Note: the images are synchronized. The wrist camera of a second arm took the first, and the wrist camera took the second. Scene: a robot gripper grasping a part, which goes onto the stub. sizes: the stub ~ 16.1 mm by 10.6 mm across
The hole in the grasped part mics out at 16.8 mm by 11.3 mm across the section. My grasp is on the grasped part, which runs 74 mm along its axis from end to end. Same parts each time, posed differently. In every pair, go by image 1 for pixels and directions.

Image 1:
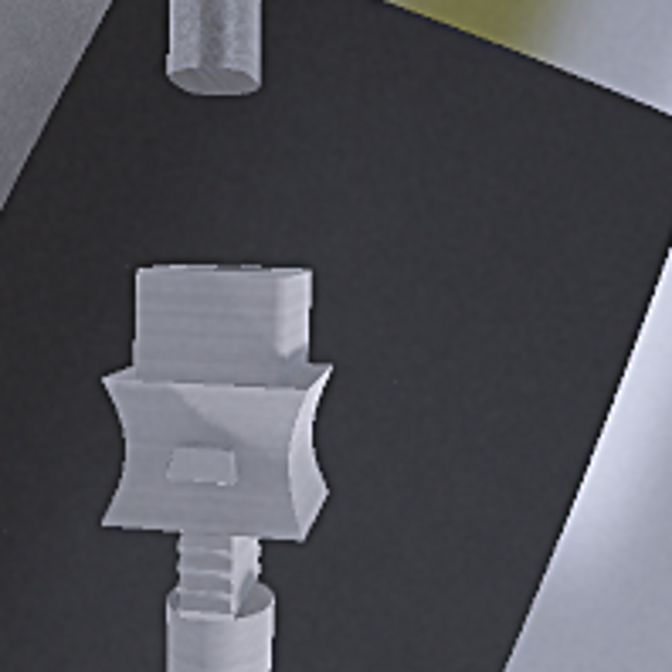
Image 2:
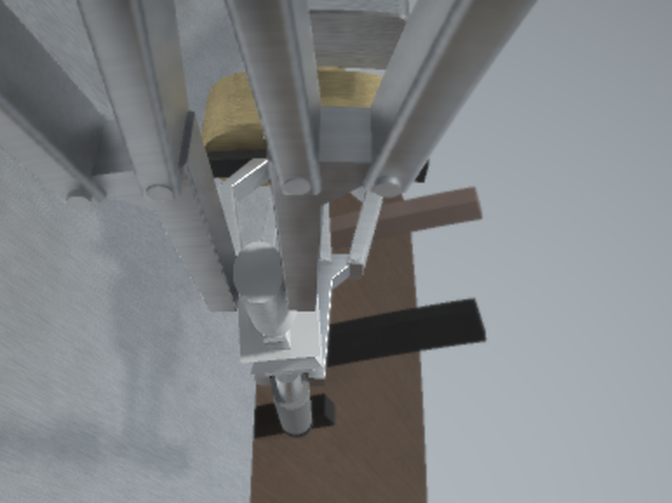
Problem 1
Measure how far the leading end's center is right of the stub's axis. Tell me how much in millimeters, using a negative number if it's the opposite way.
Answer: 2.1
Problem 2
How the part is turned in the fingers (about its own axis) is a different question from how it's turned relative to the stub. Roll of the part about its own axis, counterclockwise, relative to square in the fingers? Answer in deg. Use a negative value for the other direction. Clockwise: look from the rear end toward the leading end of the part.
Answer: 5
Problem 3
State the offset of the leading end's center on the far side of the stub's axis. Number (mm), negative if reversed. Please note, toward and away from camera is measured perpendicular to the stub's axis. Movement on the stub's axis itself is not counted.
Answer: -0.6
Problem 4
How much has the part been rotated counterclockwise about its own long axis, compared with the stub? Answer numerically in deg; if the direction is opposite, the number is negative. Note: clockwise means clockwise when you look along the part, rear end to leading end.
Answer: -3
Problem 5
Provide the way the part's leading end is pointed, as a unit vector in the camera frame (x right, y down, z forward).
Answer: [0.04, -0.99, -0.11]

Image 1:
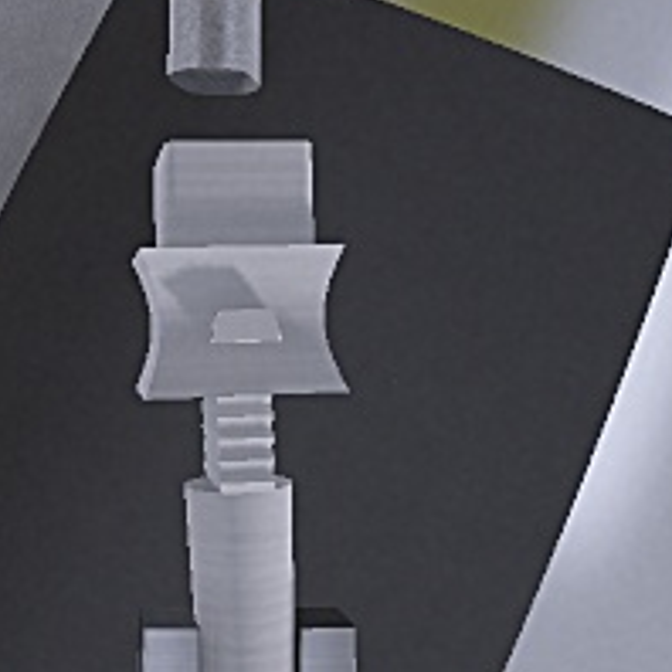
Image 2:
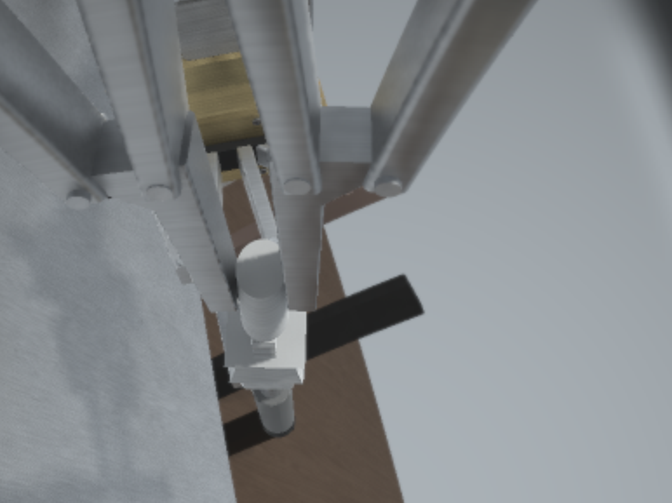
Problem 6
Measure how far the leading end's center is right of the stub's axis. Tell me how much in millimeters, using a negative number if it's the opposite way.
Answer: 1.9
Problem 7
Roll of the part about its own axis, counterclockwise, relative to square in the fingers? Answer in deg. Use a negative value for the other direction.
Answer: 0
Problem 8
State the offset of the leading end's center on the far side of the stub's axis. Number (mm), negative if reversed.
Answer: 4.0
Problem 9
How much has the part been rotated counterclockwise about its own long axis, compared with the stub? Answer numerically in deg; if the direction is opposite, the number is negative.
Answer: -20
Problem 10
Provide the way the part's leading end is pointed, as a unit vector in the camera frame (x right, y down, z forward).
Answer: [-0.03, -1.00, -0.03]

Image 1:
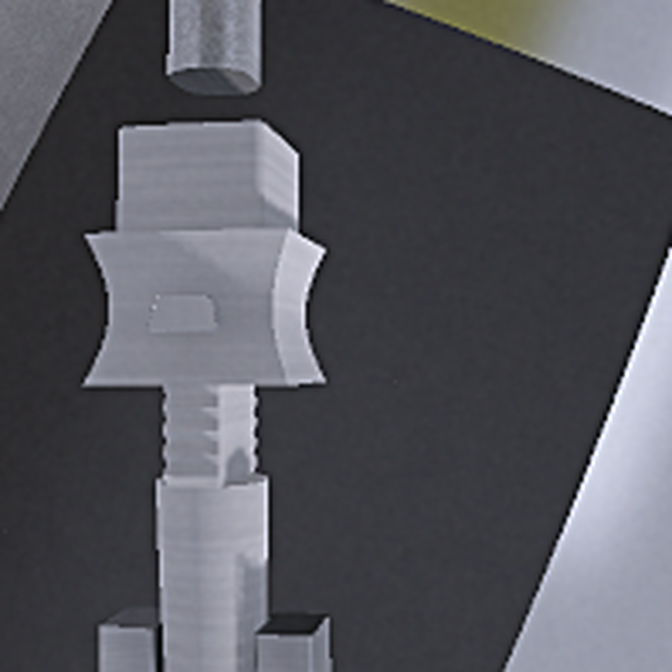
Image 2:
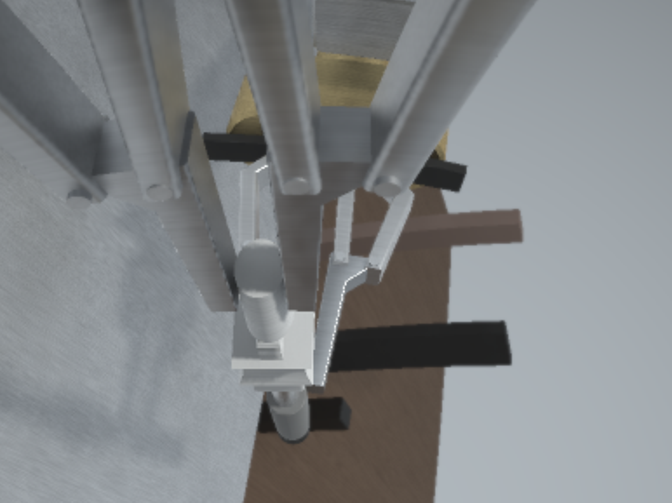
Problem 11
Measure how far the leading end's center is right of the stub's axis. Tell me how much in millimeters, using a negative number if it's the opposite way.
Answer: 0.0
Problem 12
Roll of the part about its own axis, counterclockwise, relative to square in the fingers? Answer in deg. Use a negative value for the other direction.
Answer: 0
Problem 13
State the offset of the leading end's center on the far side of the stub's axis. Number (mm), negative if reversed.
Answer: 0.0
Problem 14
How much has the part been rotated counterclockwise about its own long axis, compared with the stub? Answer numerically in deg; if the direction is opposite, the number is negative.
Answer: 0
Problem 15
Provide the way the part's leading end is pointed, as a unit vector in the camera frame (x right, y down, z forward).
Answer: [0.00, -1.00, 0.00]

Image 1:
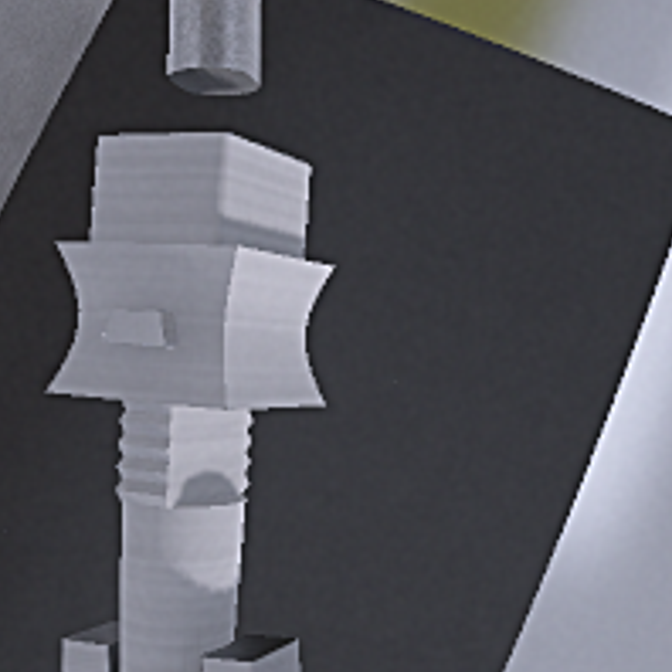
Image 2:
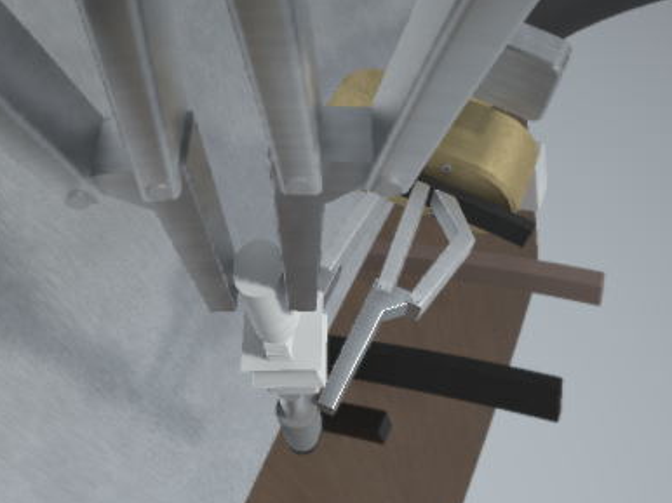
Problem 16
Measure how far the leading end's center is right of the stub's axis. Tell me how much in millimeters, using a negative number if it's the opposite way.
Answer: -0.7
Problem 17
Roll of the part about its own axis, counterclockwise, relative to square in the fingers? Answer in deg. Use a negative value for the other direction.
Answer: 0
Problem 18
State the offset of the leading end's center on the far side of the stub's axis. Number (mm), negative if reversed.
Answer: -4.3
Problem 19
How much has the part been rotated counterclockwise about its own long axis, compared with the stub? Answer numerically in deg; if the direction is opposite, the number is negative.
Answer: 15
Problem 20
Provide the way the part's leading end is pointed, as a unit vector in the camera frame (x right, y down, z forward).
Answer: [0.07, -1.00, -0.01]

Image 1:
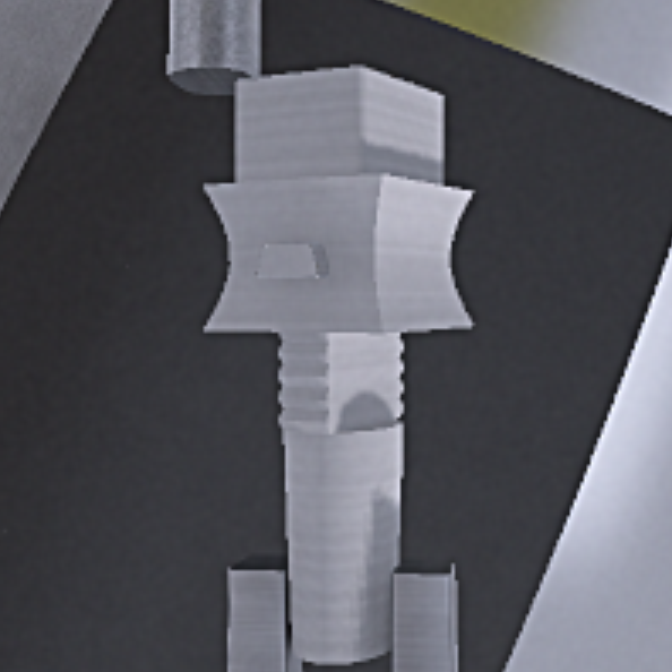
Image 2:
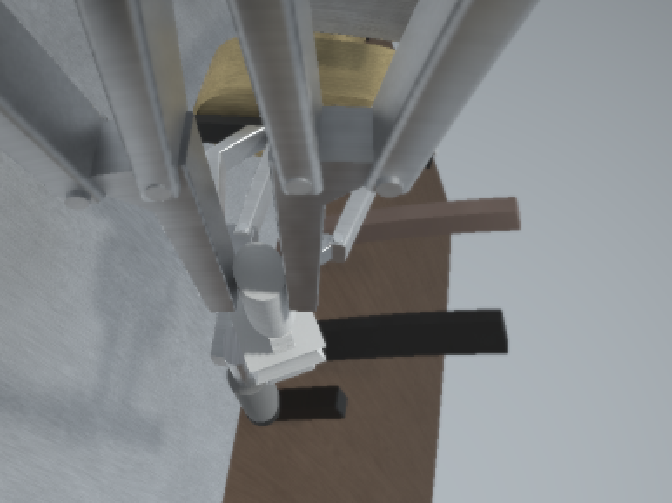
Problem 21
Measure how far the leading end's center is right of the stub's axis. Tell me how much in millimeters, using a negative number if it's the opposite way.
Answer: 16.8
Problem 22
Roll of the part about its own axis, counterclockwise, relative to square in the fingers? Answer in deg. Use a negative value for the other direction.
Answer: 21
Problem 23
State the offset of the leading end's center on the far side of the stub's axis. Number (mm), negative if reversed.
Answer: -1.7
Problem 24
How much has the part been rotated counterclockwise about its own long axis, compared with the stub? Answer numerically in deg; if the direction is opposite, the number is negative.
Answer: 21
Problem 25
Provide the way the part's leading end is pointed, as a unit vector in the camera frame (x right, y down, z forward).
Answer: [0.00, -1.00, -0.06]
